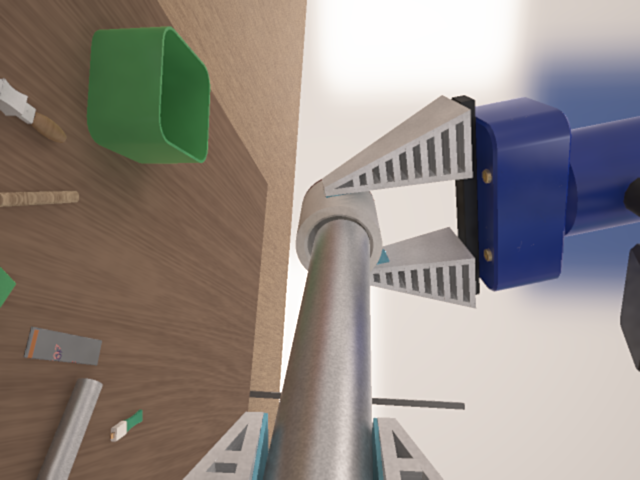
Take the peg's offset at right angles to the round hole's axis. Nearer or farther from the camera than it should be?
nearer

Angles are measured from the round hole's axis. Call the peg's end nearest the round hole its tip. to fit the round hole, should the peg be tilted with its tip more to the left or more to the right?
left

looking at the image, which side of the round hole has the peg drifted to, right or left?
right

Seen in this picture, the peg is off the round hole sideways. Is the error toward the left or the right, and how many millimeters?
Toward the right, 1 mm
